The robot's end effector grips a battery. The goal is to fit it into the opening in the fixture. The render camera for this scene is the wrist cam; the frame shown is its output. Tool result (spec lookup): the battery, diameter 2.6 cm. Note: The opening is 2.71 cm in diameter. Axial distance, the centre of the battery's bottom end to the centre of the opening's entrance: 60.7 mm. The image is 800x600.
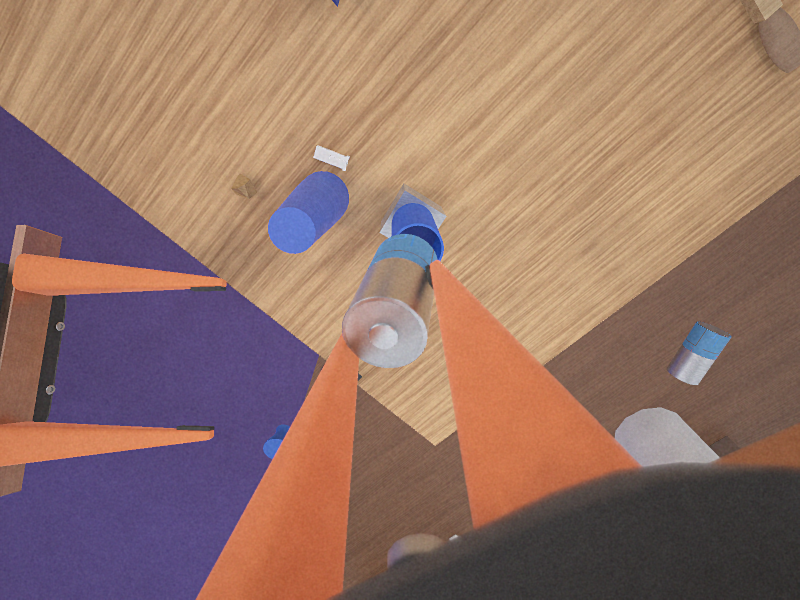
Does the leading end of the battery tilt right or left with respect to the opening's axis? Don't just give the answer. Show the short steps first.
Leading end at (406, 263)
50 mm back along its center line: (383, 334)
If it were straight, that would be at (410, 319)
The difference has a component of 29.4 px left
At about 3.39 px/mm, that's 29.4 / 3.39 = 8.7 mm
Its tail end leans asin(8.7 / 50) = 10° that way, so its leading end points right
Answer: Right
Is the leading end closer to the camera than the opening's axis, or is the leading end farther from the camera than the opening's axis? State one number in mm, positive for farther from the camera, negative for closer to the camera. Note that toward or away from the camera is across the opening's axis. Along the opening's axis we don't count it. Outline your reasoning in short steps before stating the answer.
Leading end at (406, 263), opening at (417, 249)
Gap along the axis ≈ 60.7 mm
Pushed straight in, it lands at (403, 227)
Its miss has a component of 23.6 px closer to the camera
Scale that way ≈ 1.76 px/mm
Offset = 23.6 / 1.76 = 13.4 mm
Answer: -13.4
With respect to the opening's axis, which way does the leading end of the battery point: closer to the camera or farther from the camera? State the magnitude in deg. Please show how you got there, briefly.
Leading end at (406, 263)
50 mm back along its center line: (383, 334)
If it were straight, that would be at (410, 319)
The difference has a component of 13.1 px farther from the camera
At about 3.02 px/mm, that's 13.1 / 3.02 = 4.3 mm
Its tail end leans asin(4.3 / 50) = 5° that way, so its leading end points closer to the camera
Answer: Closer, 5 degrees
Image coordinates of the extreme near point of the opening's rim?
(414, 226)
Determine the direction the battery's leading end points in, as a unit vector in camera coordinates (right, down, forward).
[0.16, -0.50, 0.85]
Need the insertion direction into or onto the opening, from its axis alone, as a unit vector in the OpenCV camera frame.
[0.00, -0.41, 0.91]
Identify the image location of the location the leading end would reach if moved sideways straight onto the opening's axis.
(425, 291)
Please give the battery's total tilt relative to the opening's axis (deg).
11 degrees
